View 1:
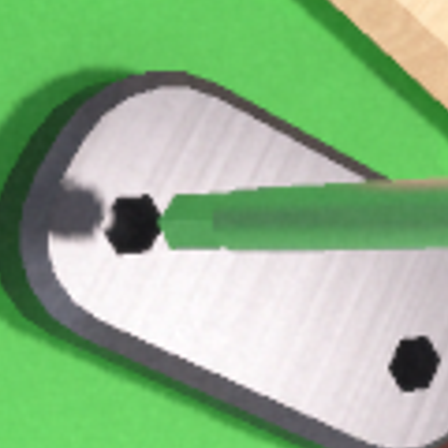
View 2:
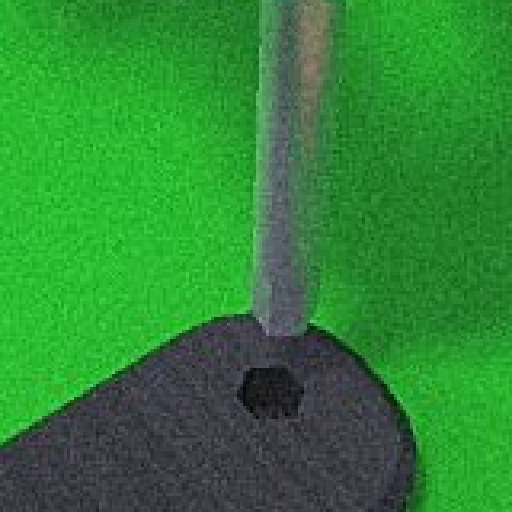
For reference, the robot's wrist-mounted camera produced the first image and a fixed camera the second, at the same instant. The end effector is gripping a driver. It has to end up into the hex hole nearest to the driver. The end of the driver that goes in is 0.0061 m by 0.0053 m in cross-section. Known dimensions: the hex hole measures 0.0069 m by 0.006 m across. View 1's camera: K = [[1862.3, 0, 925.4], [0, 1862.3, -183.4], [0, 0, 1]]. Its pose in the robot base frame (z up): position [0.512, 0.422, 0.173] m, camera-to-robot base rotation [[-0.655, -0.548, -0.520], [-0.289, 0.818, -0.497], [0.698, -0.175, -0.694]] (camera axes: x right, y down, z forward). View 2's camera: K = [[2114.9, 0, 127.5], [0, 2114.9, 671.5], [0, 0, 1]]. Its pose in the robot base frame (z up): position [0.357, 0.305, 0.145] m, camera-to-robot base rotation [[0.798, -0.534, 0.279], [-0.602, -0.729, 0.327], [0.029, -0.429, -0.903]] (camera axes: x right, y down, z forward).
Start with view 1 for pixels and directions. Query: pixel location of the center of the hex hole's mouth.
(133, 224)

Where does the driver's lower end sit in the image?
(183, 222)

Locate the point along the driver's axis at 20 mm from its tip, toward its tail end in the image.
(301, 218)

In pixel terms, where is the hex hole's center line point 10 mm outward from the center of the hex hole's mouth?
(172, 222)

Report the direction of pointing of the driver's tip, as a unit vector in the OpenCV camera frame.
[-0.79, 0.15, 0.60]

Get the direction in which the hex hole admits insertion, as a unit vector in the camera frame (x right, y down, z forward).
[-0.70, 0.18, 0.69]

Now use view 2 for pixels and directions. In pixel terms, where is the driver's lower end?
(283, 311)

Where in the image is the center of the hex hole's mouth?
(270, 393)

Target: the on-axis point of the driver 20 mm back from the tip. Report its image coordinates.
(291, 196)

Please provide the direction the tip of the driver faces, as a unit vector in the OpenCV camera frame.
[0.04, 0.32, 0.95]

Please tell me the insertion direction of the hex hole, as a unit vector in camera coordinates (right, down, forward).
[-0.03, 0.43, 0.90]

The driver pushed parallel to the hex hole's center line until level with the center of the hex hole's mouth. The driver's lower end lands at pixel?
(271, 390)

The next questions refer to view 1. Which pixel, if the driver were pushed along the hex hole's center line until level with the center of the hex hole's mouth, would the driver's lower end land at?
(130, 225)

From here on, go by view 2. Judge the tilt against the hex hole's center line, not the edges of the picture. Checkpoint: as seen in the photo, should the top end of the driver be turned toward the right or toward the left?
right

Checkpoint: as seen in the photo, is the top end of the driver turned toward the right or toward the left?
left

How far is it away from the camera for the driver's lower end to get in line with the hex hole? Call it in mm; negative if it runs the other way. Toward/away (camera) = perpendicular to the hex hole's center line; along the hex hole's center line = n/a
-0.3

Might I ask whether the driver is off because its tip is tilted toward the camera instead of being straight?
No

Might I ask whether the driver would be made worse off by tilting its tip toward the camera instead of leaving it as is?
No

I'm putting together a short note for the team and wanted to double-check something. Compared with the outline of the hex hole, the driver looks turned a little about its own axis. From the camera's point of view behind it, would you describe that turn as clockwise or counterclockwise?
Clockwise

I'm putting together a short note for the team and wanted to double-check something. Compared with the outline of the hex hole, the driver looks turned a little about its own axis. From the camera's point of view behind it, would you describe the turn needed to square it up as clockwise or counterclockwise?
Counterclockwise
